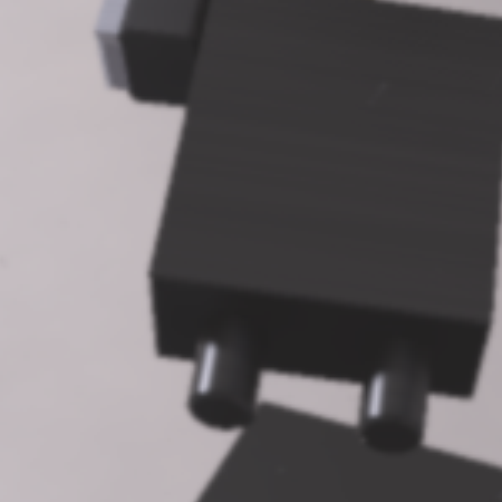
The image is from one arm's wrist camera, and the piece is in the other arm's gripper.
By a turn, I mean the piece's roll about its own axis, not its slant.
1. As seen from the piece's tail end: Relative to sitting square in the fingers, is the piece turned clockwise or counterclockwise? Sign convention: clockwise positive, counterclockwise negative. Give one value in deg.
-4

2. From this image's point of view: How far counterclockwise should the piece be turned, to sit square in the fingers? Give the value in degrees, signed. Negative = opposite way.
+4

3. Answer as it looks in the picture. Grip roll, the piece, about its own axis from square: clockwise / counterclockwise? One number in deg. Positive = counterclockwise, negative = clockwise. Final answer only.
-4
